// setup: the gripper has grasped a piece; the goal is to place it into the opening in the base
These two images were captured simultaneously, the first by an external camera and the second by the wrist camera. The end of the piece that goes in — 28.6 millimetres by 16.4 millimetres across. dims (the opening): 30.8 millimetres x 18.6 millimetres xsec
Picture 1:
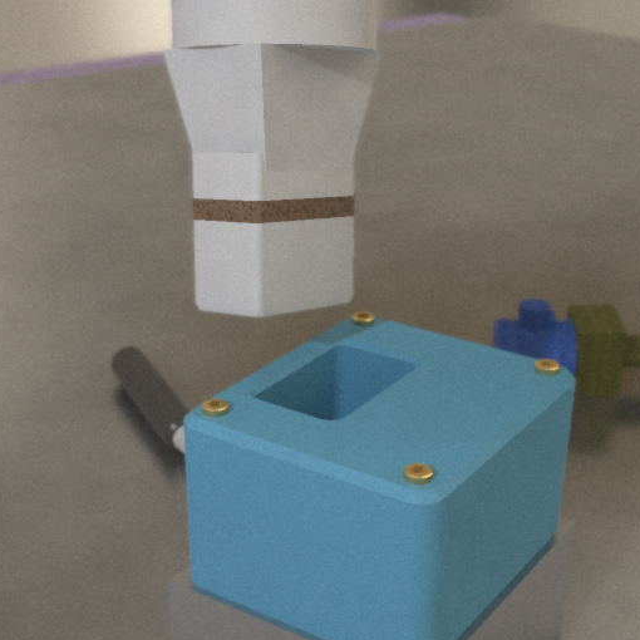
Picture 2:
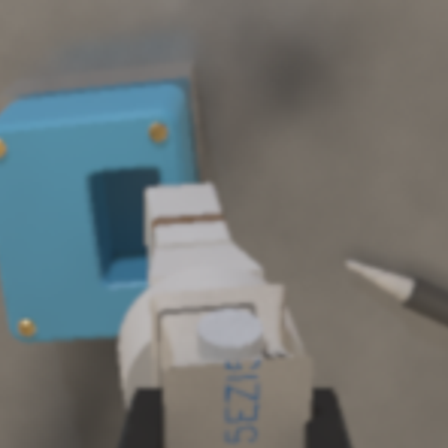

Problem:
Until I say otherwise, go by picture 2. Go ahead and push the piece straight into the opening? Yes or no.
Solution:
No. Tilt the piece's back end 12° to the left and 8° nearer to the camera, pivoting on its tip. Twist it 5° anticlockwise, as seen from its back end. Move the piece 12.7 mm to the left and 5.2 mm further from the camera. Then slide it straight in.
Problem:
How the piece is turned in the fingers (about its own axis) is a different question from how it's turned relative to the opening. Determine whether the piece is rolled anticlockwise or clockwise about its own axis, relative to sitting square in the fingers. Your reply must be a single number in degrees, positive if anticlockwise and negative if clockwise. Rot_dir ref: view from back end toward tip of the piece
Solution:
-1
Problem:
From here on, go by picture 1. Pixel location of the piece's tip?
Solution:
(276, 306)
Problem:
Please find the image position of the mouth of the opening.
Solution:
(337, 376)
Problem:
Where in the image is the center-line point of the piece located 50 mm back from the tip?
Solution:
(274, 29)
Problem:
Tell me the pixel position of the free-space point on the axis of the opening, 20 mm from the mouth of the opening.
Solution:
(339, 277)
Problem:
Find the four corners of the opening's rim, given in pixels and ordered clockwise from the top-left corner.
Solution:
(249, 393), (340, 338), (420, 360), (334, 420)
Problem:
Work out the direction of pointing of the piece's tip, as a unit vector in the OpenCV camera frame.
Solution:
[0.00, 0.97, 0.25]
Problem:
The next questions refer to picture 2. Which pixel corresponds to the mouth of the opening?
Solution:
(130, 227)
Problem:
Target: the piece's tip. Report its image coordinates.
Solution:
(180, 234)
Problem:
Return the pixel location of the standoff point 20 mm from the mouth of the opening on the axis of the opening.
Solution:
(122, 253)
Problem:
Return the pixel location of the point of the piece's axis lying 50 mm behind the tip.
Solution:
(208, 352)
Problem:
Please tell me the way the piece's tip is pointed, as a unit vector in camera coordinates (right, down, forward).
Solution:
[-0.15, -0.45, 0.88]
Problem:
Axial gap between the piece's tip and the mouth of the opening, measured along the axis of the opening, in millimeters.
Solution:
11.5 mm
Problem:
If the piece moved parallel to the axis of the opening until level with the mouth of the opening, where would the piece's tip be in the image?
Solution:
(182, 220)
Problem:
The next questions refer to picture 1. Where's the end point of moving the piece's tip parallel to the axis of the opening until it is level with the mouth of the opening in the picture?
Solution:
(276, 360)
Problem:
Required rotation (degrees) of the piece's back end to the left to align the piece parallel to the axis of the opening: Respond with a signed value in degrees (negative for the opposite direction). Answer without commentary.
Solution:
0
